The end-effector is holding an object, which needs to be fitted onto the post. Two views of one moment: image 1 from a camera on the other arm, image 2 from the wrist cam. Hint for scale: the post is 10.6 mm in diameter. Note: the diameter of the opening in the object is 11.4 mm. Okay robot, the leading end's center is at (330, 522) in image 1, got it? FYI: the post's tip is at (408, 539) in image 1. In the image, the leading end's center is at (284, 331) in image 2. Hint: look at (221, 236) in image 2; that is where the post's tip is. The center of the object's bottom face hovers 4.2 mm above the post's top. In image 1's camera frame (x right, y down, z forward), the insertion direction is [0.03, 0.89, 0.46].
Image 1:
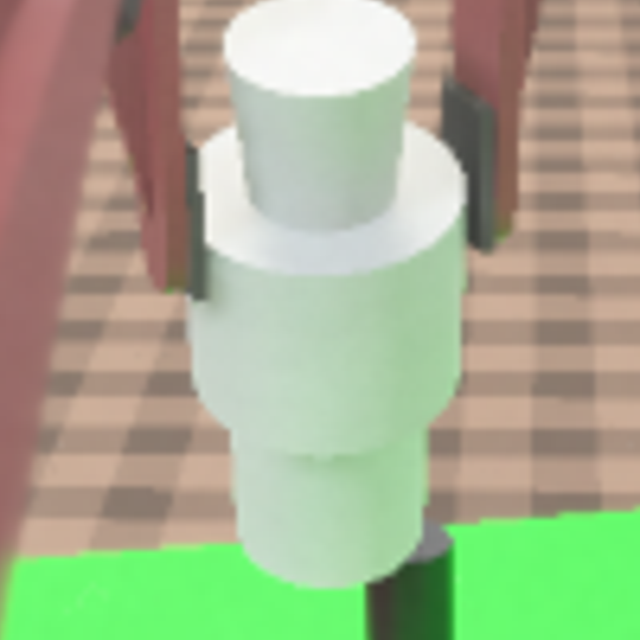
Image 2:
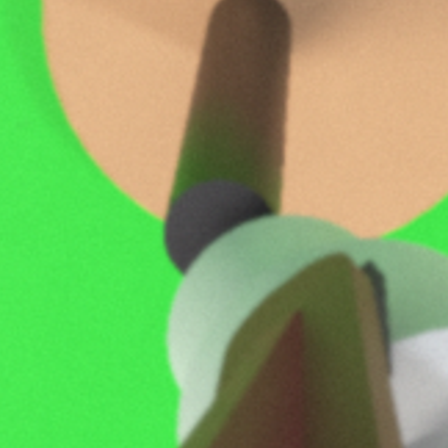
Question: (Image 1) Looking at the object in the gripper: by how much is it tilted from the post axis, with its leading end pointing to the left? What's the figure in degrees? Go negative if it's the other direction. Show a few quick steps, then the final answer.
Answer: Leading end at (330, 522)
50 mm back along its center line: (321, 171)
If it were straight, that would be at (314, 108)
The difference has a component of 7.5 px to the right
At about 9.66 px/mm, that's 7.5 / 9.66 = 0.8 mm
Its back end leans asin(0.8 / 50) = 1° that way, so its leading end points to the left
Answer: 1

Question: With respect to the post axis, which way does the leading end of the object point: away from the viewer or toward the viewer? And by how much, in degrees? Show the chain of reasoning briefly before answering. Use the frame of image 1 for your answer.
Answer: If it were straight, the object would be seen about 62° from end-on
It's seen about 45° from end-on
Its back end leans 62 - 45 = 17° toward the viewer, so its leading end points away from the viewer
Answer: 17 degrees away

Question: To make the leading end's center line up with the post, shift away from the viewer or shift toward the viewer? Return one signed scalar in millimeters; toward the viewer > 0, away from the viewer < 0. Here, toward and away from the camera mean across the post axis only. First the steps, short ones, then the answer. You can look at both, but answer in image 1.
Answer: Image 1: leading end at (330, 522), post at (408, 539)
Image 2: leading end at (284, 331), post at (221, 236)
Let g be the gap along the axis, d the offset away from image 1's camera, and s the offset to the right in image 1
s ≈ -9.0 mm
In image 1 it looks 2.2 mm out along the axis: 0.88 g + 0.48 d + 0.01 s = 2.2
In image 2 it looks 6.8 mm across the axis (right is positive): -0.88 d - 0.48 s = 6.8
Solving: g = 4.1 mm, d = -2.8 mm
Answer: -2.8

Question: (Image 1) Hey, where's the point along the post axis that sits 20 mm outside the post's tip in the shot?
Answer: (404, 385)

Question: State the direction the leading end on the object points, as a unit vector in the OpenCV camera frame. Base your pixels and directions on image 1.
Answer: [0.01, 0.72, 0.69]

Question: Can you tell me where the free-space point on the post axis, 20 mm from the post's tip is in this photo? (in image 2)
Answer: (208, 323)

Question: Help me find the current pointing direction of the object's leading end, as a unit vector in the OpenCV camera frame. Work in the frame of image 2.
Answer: [-0.26, -0.35, 0.90]

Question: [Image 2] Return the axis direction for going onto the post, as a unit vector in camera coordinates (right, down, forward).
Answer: [0.00, -0.47, 0.88]

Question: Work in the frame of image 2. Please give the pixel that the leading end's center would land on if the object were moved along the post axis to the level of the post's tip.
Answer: (285, 313)

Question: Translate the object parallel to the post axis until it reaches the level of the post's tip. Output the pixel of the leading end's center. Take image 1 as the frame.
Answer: (331, 554)
